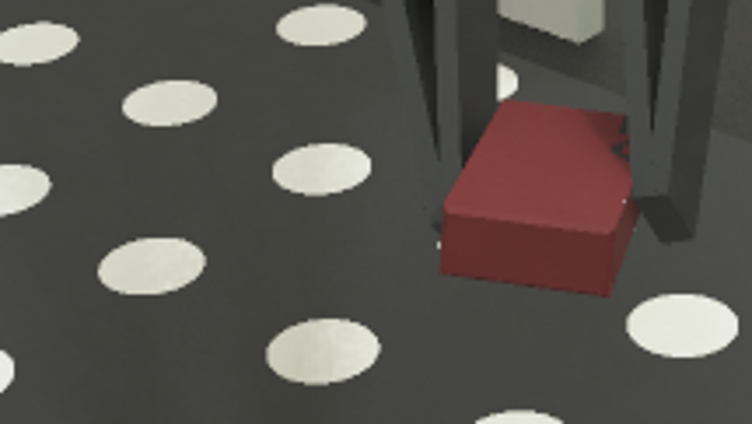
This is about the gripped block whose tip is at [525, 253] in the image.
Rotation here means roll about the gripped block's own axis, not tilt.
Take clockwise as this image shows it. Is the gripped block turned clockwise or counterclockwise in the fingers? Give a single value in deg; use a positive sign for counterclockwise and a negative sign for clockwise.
-15.6
